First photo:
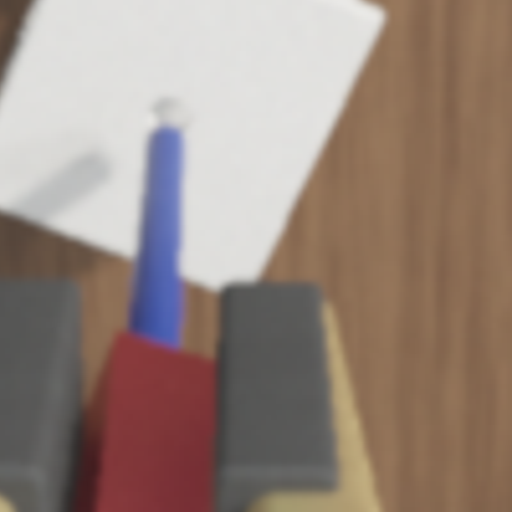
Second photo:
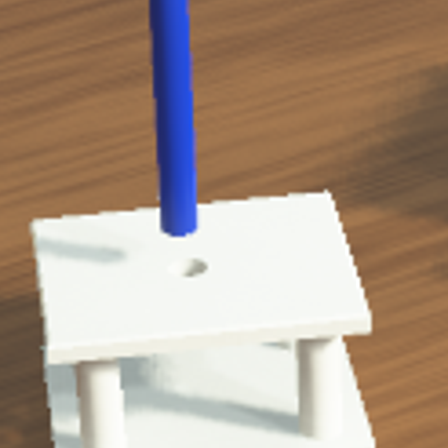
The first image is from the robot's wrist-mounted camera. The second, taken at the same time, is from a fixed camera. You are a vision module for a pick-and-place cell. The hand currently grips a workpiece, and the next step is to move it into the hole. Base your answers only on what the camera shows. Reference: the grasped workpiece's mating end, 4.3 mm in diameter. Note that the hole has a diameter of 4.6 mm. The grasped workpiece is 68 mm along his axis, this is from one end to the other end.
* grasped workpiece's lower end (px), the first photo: [165, 143]
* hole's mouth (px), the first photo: [169, 116]
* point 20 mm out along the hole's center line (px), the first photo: [160, 206]
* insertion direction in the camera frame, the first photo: [-0.01, -0.31, 0.95]
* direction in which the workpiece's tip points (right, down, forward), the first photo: [-0.03, -0.31, 0.95]
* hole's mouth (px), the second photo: [188, 267]
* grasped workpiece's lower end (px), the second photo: [179, 228]
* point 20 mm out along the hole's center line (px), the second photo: [177, 107]
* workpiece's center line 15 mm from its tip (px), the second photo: [173, 107]
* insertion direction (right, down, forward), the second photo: [0.06, 0.87, 0.48]
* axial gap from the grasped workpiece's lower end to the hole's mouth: 5.1 mm
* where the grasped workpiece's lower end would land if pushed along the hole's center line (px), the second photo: [182, 268]
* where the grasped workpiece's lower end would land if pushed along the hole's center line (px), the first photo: [167, 122]
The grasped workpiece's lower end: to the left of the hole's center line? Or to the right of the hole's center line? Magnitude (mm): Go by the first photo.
0.2 mm left
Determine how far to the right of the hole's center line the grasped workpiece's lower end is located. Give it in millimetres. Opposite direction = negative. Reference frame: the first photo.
-0.2
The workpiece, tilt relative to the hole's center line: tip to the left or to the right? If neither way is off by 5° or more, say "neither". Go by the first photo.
neither
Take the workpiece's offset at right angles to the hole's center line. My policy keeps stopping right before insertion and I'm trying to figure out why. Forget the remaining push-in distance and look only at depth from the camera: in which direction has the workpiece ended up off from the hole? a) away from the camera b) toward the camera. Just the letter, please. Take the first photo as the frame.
a
